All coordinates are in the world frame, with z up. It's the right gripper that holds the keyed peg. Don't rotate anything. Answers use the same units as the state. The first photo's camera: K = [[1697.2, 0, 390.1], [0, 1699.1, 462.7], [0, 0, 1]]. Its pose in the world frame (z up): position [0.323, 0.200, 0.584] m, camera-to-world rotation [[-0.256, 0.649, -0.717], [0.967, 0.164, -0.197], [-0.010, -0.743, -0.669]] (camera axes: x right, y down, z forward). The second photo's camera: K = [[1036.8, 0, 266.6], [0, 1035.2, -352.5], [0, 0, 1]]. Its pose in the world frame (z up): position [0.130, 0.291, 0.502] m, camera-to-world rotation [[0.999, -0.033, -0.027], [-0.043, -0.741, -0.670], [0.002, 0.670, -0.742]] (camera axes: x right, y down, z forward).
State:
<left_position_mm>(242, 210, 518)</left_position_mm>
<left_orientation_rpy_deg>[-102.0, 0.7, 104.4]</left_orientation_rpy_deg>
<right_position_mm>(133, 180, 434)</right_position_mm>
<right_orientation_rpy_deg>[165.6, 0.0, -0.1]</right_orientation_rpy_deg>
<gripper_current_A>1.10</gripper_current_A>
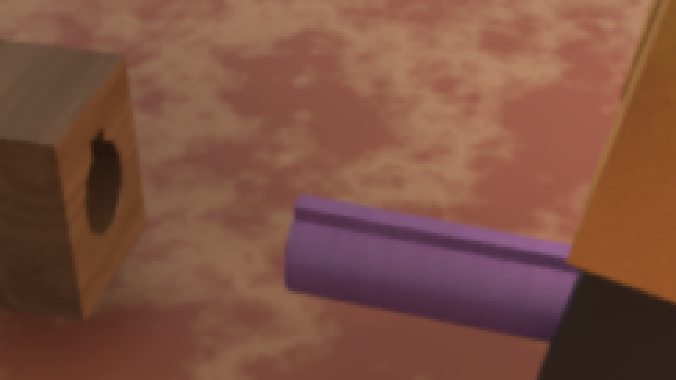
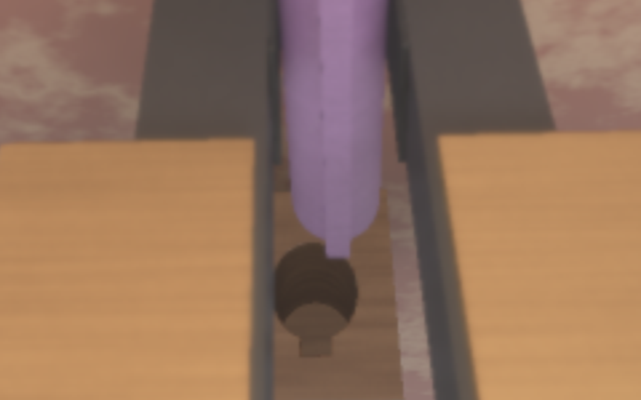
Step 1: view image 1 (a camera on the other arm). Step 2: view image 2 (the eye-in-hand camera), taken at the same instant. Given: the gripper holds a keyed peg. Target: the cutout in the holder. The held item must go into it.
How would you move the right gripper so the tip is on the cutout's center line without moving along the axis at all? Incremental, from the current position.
(-3, 0, 3)
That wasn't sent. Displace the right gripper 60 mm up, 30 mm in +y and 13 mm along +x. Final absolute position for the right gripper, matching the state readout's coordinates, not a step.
(146, 210, 494)
